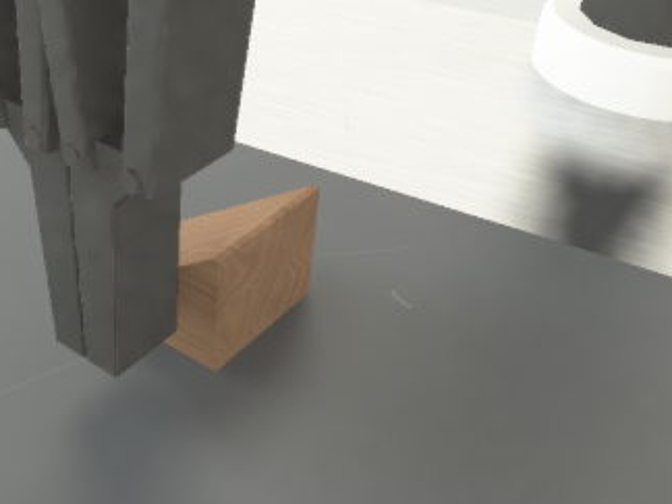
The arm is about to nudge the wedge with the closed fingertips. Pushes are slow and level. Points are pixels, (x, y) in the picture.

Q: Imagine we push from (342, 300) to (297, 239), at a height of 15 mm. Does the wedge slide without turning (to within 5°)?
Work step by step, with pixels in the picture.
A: In the picture, it goes mostly up.
The center of mass is at (215, 268). Projected to the push's height, it's at (216, 258).
The push's line passes right of the center of mass.
Pushing up, right of the center of mass, turns it counterclockwise.
Answer: No.
